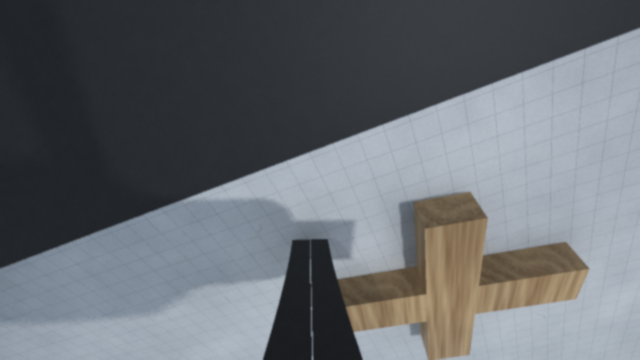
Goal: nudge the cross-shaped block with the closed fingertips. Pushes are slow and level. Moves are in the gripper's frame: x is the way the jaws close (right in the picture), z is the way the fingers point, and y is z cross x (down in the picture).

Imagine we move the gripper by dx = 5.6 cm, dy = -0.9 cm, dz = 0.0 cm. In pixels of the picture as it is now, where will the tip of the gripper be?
[451, 226]

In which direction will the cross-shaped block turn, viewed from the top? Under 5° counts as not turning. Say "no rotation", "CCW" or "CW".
CW

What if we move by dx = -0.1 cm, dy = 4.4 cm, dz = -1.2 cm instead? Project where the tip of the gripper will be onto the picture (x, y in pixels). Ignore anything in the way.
[310, 332]

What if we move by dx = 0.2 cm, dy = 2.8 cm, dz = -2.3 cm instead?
[317, 335]
